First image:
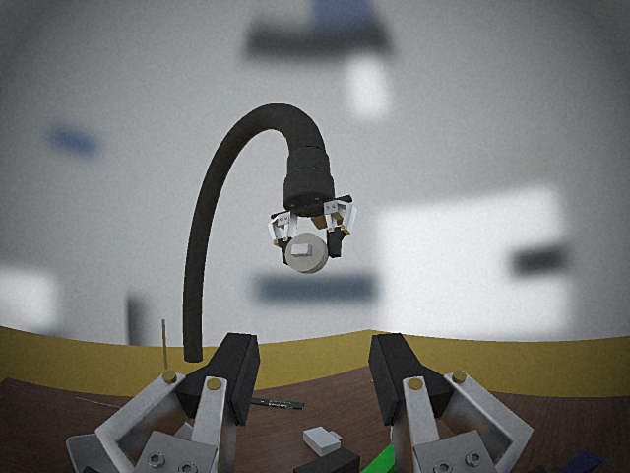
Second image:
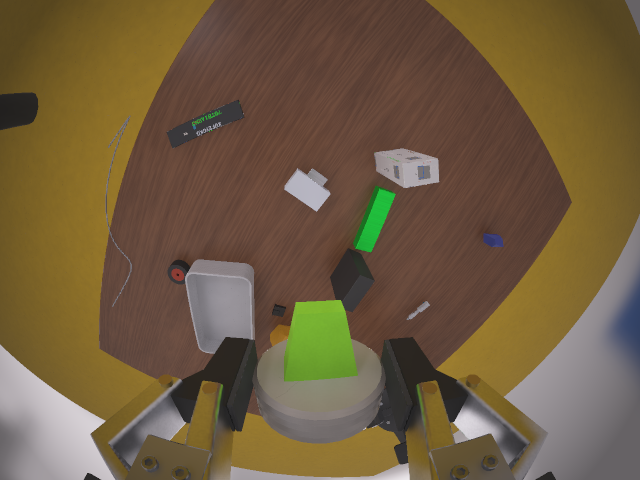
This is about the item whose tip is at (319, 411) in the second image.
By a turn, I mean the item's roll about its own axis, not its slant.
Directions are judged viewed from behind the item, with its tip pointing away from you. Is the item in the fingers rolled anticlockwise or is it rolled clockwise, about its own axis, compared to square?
anticlockwise
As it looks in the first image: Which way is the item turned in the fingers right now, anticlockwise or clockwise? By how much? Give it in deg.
clockwise, 6°
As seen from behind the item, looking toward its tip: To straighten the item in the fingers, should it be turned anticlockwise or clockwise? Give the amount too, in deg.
clockwise, 6°
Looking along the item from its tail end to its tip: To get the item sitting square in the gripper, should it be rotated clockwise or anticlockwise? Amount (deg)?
clockwise, 6°
